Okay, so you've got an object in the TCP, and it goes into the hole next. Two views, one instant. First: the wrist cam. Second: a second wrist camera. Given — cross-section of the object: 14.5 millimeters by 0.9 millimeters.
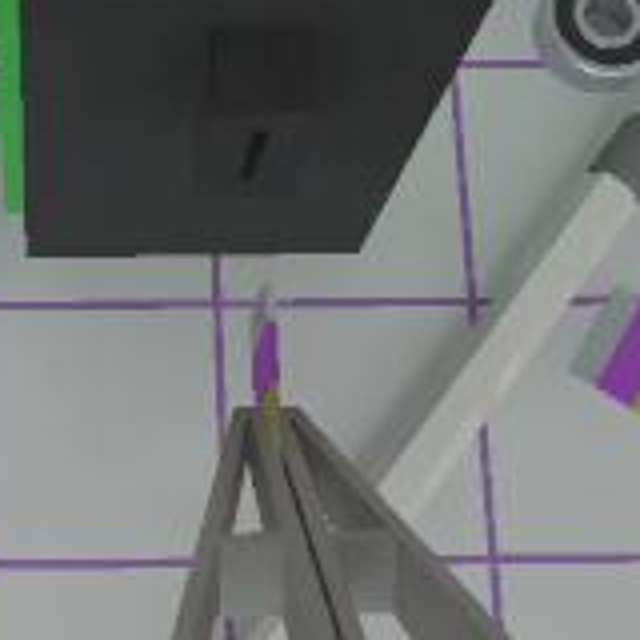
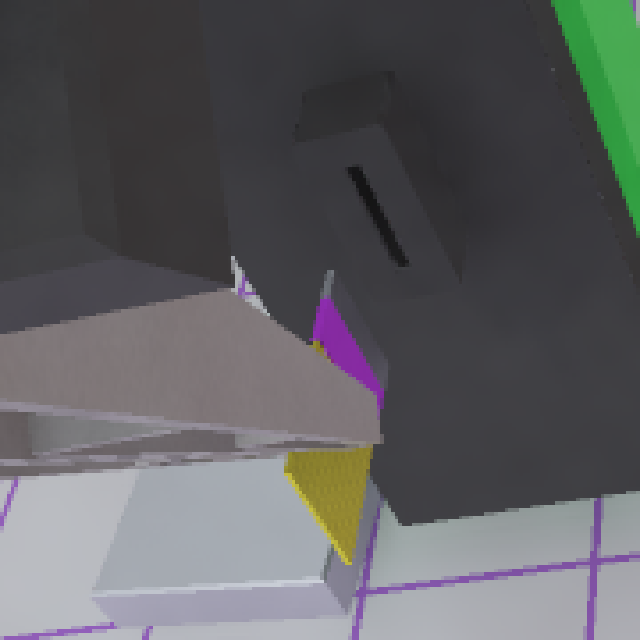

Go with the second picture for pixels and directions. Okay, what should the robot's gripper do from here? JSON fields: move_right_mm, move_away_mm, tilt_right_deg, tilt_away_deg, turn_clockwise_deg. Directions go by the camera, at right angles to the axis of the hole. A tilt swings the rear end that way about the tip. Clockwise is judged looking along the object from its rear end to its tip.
{"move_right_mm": 0.0, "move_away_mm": 0.0, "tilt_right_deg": 0, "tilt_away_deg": 0, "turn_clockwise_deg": 0}
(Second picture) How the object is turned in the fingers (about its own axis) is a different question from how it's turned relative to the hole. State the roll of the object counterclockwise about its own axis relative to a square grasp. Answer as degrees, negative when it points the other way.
0
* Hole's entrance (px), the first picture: x=254, y=157
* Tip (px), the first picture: x=261, y=301
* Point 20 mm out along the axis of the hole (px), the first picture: x=263, y=342
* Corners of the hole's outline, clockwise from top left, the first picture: x=254, y=131, x=269, y=131, x=253, y=182, x=239, y=182
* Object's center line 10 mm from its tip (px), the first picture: x=266, y=397
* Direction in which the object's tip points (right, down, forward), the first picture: [-0.02, -0.95, 0.30]
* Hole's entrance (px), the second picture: x=378, y=219
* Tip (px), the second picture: x=358, y=319
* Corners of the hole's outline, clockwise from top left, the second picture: x=345, y=169, x=358, y=167, x=410, y=267, x=398, y=269
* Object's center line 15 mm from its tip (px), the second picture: x=337, y=426
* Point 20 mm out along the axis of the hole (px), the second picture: x=352, y=349
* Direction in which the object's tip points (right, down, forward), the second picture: [0.08, -0.77, 0.63]
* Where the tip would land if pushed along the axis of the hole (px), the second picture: x=378, y=219
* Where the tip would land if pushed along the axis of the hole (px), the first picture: x=254, y=157
